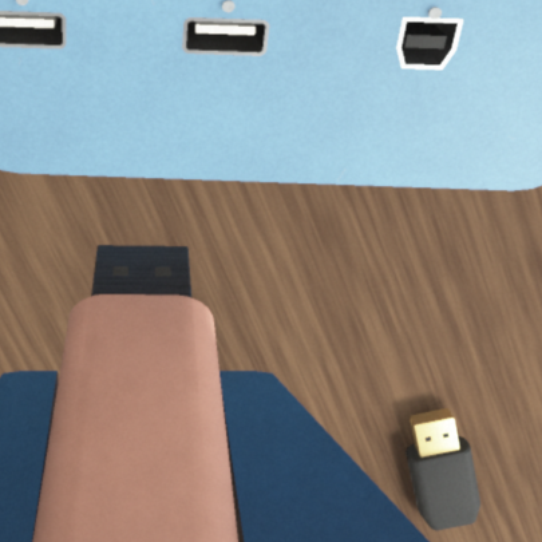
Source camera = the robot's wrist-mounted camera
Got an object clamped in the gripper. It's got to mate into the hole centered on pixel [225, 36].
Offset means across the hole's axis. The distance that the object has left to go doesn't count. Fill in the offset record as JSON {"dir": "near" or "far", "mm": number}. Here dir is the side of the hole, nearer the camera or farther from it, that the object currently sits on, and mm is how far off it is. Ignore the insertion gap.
{"dir": "far", "mm": 16.7}
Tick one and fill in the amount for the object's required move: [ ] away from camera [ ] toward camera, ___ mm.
Toward camera, 16.7 mm
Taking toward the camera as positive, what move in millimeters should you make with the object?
16.7 mm
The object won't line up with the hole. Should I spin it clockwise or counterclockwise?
Spin it 2° clockwise.
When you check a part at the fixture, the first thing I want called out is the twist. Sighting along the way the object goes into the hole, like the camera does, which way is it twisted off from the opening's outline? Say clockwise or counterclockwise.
counterclockwise
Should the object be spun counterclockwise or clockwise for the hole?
Clockwise
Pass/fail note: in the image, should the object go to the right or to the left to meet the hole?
To the right
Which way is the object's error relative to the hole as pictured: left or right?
Left
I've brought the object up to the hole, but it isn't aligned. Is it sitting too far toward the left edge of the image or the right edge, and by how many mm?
The left edge, 14.9 mm
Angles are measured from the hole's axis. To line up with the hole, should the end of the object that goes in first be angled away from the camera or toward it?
toward
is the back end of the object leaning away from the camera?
no
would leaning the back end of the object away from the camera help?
yes
